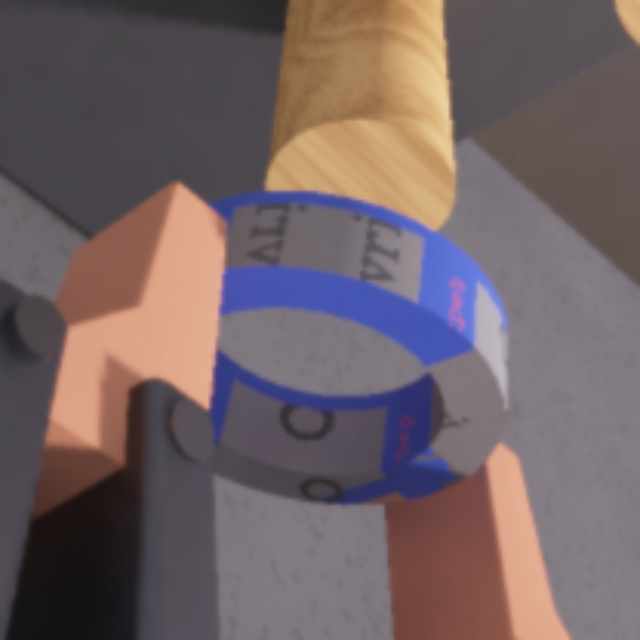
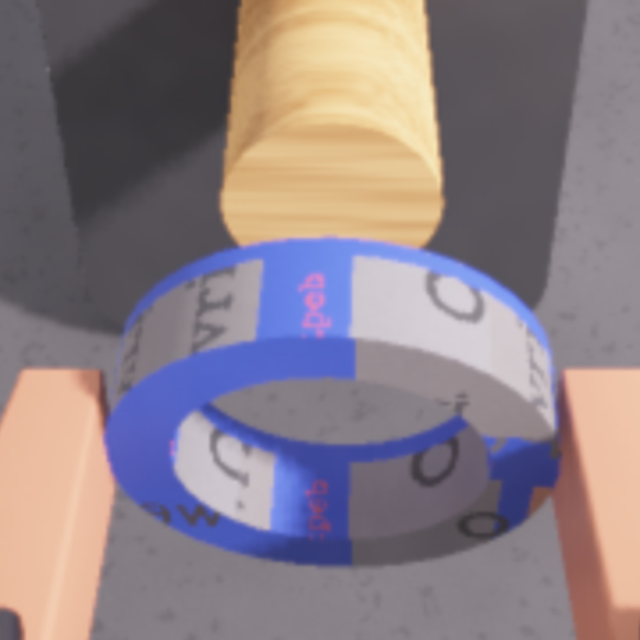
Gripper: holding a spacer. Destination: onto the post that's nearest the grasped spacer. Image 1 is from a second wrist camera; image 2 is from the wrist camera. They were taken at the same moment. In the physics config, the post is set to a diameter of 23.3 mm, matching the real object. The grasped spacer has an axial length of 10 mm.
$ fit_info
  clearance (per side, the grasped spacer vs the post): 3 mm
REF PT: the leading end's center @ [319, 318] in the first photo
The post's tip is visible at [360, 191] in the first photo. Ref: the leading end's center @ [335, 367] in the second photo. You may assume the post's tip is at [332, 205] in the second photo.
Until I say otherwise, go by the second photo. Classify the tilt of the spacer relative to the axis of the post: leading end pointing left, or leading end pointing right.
right
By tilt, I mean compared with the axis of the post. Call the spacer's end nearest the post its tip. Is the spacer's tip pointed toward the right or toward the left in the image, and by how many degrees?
Toward the right, 2.4°
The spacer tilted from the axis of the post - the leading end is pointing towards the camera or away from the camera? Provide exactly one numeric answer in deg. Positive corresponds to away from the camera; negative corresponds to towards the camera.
-5.5
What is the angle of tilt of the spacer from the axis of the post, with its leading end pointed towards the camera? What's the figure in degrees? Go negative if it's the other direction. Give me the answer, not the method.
5.5
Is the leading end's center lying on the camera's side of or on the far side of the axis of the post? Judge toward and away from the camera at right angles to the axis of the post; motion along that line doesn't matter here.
far side
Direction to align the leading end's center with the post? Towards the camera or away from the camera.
towards
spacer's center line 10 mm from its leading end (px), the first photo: [305, 397]
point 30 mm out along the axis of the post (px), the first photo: [355, 409]
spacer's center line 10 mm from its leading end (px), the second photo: [331, 465]
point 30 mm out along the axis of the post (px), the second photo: [331, 461]
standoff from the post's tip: 16 mm
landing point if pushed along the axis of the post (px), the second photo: [334, 243]
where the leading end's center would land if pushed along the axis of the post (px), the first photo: [325, 213]
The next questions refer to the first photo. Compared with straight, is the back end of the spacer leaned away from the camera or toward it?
Away from the camera
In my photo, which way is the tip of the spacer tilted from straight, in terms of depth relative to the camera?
Toward the camera
